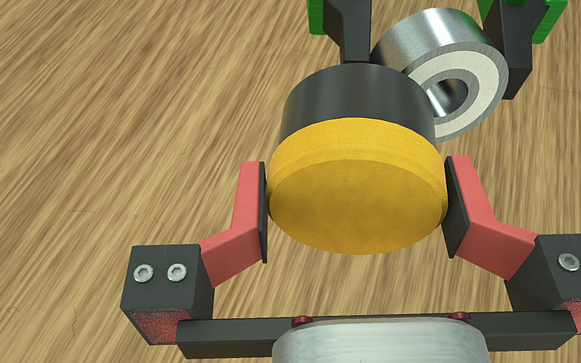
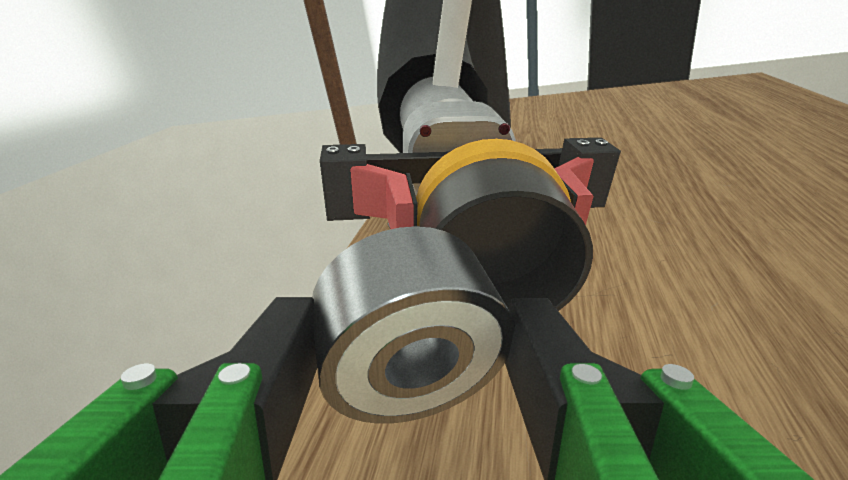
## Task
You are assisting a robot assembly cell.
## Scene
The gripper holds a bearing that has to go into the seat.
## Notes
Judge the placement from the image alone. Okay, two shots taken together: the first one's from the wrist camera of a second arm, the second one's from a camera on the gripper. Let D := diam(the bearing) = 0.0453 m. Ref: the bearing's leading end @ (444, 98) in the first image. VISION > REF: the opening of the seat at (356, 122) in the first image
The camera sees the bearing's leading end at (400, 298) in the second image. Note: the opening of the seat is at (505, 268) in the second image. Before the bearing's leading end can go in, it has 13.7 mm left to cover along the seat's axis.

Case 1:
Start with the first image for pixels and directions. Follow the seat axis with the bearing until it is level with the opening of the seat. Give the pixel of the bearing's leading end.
(447, 126)
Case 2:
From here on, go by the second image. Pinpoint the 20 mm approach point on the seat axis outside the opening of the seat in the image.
(519, 316)
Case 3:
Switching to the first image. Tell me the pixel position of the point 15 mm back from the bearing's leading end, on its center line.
(429, 73)
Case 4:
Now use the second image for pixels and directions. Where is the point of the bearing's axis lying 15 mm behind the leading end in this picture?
(415, 342)
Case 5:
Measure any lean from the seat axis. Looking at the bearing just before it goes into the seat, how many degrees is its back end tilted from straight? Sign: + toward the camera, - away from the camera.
-6°
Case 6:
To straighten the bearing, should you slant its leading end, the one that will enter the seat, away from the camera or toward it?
away
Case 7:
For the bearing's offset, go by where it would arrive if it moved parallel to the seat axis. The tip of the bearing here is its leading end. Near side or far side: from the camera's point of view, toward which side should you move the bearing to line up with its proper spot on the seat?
Far side
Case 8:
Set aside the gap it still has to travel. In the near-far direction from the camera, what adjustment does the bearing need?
Move it farther from the camera.
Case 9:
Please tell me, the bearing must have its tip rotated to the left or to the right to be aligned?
To the right.
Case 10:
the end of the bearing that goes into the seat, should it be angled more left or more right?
right
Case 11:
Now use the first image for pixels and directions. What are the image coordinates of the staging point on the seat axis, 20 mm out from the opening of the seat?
(357, 82)
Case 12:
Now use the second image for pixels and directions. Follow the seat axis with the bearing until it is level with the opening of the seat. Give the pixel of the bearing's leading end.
(401, 267)
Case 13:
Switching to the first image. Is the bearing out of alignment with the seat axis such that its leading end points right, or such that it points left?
right
